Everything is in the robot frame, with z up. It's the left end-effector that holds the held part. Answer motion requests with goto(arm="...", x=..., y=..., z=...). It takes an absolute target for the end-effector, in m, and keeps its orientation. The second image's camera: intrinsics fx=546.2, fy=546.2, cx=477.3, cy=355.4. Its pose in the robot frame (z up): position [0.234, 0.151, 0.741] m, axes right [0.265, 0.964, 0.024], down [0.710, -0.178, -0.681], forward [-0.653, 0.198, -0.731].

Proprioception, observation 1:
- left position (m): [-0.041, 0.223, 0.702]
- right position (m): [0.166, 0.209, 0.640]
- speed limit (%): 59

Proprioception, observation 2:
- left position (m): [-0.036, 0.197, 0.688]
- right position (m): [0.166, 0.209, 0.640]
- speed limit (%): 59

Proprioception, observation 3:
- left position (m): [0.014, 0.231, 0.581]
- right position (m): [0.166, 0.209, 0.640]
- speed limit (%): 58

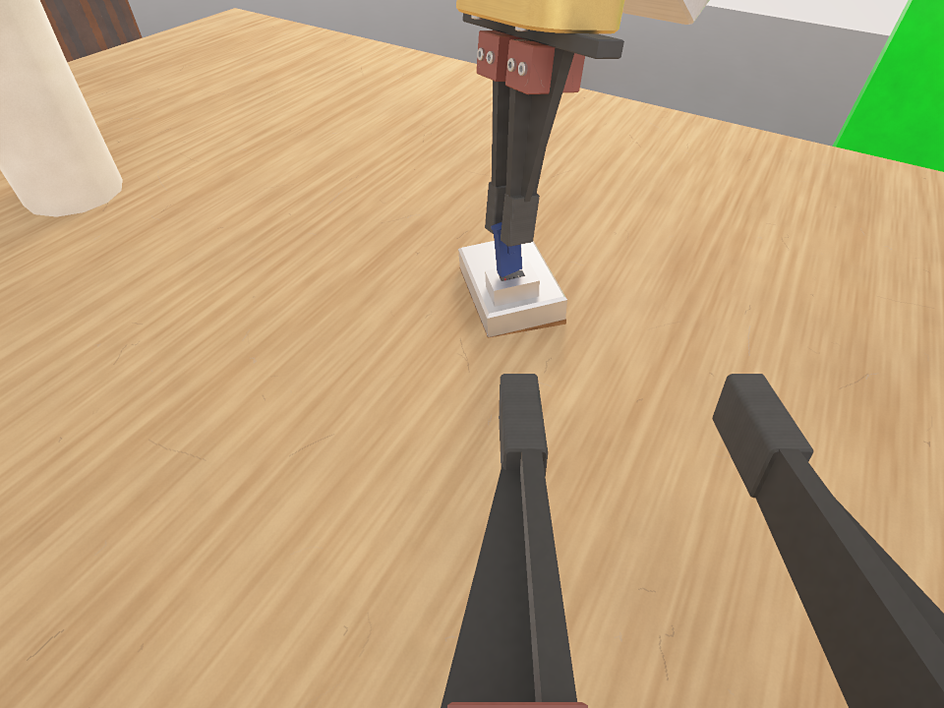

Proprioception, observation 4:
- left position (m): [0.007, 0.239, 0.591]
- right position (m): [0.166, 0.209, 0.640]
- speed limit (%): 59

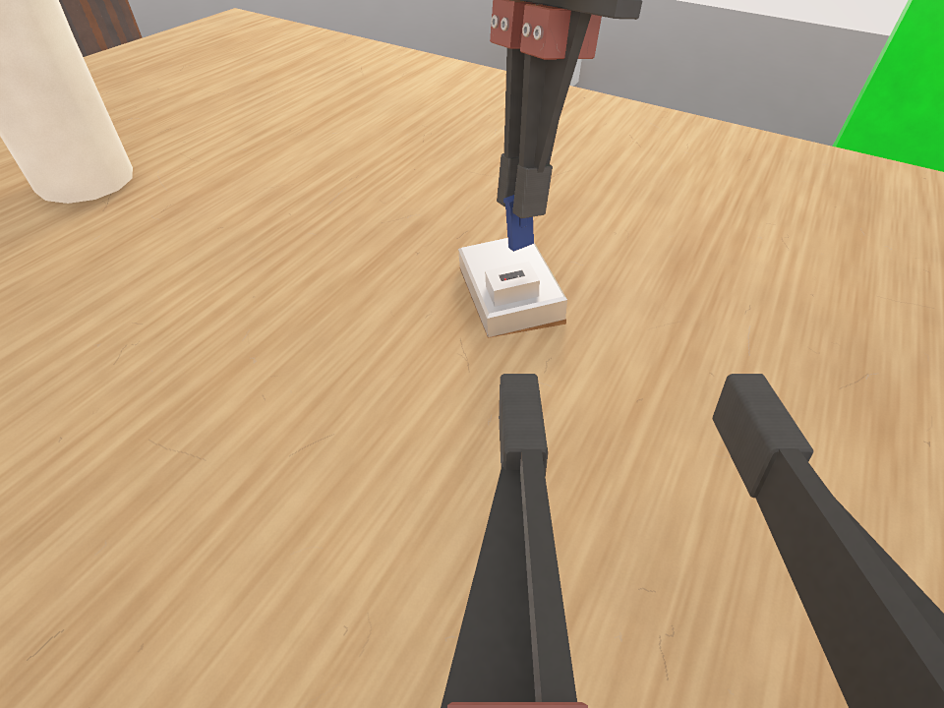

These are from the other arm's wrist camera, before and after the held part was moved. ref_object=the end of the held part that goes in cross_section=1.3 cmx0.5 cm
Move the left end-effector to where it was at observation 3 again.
goto(arm="left", x=0.014, y=0.231, z=0.581)
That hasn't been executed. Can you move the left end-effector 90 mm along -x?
goto(arm="left", x=-0.083, y=0.239, z=0.591)
